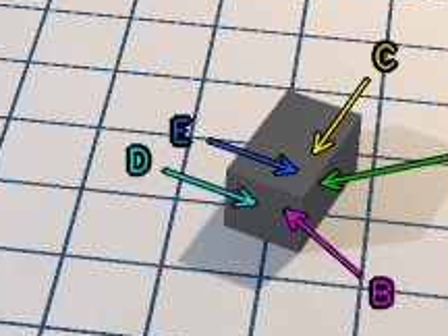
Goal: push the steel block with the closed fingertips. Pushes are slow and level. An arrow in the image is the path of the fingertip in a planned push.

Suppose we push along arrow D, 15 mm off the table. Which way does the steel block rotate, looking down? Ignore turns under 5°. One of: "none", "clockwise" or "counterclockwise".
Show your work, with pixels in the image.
The push goes from [164, 170] to [253, 202].
In the image, it goes mostly right.
The center of mass is at [293, 169].
The push's line passes below the center of mass.
Pushing right, below the center of mass, turns it counterclockwise.
Answer: counterclockwise
